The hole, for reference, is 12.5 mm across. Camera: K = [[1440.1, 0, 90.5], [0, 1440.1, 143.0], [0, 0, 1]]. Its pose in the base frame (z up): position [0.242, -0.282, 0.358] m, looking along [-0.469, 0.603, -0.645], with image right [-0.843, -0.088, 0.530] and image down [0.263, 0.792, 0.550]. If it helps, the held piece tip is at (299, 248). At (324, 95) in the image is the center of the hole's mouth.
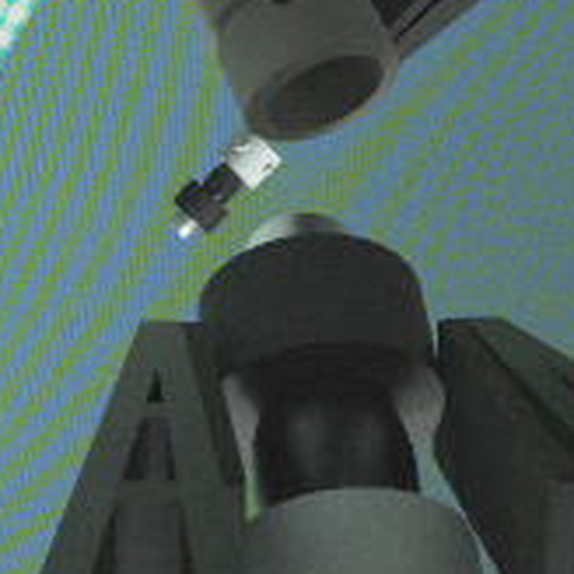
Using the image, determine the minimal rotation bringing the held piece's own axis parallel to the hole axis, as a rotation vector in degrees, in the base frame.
[-9, -18, 8]
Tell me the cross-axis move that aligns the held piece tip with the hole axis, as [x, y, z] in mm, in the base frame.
[-3.0, -9.9, 3.9]
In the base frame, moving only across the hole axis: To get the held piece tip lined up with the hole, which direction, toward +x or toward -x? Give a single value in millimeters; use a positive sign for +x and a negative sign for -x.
-3
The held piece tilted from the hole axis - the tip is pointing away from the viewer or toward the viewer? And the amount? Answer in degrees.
19 degrees away
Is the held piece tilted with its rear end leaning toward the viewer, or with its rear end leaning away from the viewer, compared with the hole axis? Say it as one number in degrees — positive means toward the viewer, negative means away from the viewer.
19
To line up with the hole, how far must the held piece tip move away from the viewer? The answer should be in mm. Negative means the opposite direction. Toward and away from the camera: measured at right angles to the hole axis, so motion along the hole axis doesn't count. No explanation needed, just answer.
-7
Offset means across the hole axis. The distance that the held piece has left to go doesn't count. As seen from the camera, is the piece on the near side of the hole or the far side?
far
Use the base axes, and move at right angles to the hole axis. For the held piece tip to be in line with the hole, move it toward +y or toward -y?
-y
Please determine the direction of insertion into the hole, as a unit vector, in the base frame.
[-0.19, -0.31, -0.93]
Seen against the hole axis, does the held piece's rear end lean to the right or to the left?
Left
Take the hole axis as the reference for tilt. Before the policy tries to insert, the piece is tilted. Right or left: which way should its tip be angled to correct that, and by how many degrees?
Left, 11 degrees
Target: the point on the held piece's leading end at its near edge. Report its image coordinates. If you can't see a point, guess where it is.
(286, 214)
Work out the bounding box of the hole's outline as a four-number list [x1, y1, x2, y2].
[265, 55, 383, 132]
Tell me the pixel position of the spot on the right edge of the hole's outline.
(382, 68)
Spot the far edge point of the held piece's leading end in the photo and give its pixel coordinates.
(311, 280)
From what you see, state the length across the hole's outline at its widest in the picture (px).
128
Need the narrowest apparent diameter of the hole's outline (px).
60
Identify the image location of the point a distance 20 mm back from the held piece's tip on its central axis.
(325, 415)
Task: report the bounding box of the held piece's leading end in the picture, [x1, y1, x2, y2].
[246, 212, 352, 282]
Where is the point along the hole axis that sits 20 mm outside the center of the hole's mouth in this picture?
(408, 268)
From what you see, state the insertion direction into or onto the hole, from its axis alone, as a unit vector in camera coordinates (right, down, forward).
[-0.30, -0.81, 0.51]
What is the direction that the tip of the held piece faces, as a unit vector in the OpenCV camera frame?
[-0.01, -0.70, 0.72]
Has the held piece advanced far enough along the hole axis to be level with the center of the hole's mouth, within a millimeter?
No
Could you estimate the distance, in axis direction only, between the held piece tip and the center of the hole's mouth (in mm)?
11
